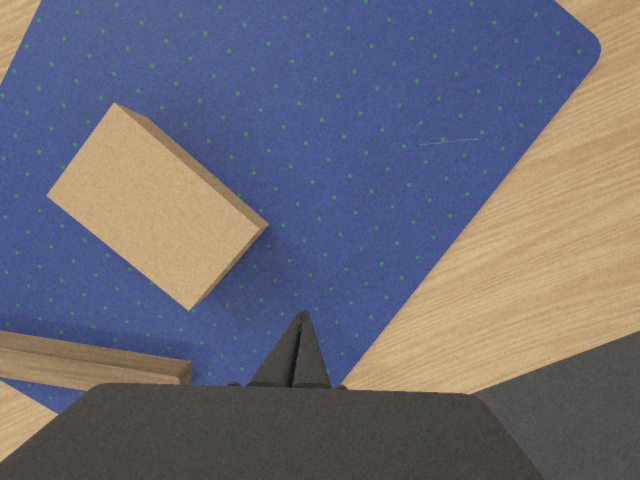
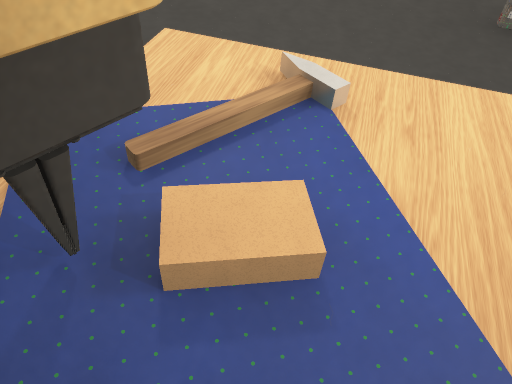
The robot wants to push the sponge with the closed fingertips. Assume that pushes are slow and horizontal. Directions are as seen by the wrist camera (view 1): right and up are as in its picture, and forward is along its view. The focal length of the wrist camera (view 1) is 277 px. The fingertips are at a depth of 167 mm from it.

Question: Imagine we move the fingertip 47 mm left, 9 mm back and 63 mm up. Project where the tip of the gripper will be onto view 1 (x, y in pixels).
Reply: (219, 216)

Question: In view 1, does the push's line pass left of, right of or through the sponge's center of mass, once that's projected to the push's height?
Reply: Right of it

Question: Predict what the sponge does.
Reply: It slides, and turns counterclockwise by about 15° (seen from above).
